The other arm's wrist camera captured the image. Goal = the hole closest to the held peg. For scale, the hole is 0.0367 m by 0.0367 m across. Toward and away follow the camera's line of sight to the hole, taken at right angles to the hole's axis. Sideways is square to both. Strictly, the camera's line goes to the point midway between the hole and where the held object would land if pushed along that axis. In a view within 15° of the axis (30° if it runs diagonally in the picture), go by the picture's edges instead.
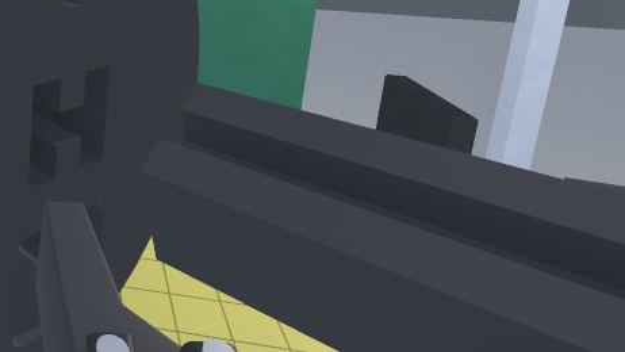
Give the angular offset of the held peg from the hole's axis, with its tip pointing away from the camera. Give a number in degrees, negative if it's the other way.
-8
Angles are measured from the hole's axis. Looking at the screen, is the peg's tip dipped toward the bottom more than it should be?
Yes
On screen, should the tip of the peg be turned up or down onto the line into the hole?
up
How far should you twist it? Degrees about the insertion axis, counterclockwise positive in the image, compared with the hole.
-24
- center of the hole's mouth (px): (70, 125)
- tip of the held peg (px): (177, 169)
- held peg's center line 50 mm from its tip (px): (388, 250)
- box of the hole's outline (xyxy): [28, 65, 110, 190]
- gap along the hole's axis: 40.5 mm
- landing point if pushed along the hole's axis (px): (75, 118)
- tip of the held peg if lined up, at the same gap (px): (172, 178)
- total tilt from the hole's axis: 10 degrees
